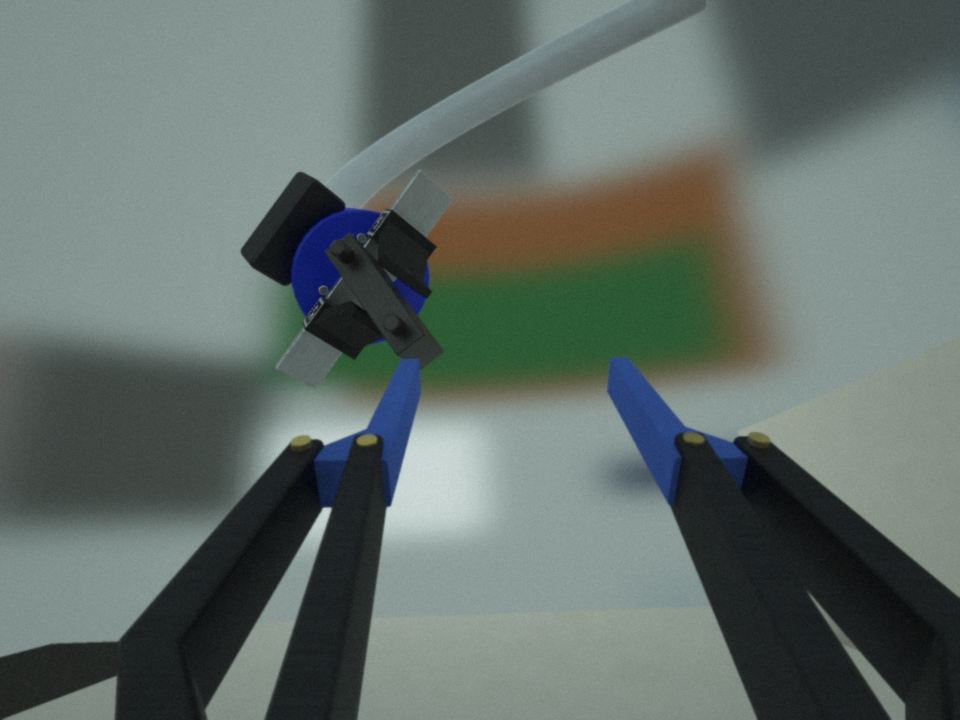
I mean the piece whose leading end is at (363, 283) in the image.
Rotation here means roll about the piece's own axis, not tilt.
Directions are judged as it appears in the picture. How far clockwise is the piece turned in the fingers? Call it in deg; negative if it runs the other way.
+17
